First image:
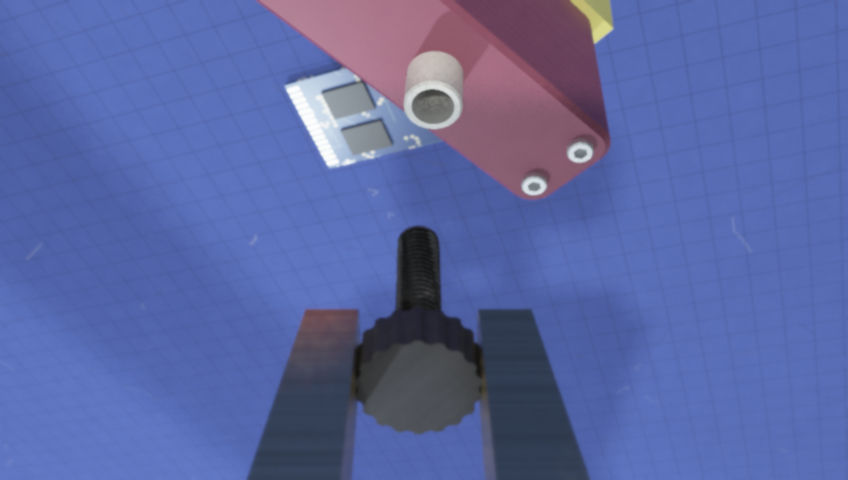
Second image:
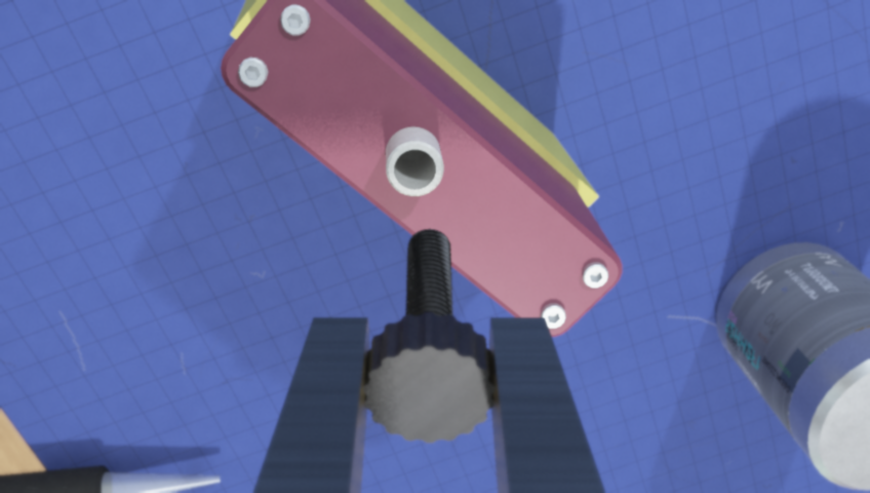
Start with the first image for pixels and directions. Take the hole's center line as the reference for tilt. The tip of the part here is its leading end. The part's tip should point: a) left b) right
b
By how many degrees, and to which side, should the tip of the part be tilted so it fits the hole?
2° to the right
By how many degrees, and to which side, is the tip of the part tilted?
2° to the left
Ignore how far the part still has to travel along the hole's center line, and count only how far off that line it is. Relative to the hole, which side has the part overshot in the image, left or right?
Left
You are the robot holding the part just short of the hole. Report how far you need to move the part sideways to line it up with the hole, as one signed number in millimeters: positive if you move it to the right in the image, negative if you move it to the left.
+0.7 mm
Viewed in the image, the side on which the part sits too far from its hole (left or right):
Left
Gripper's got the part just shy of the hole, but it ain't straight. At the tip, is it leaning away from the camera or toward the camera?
Away
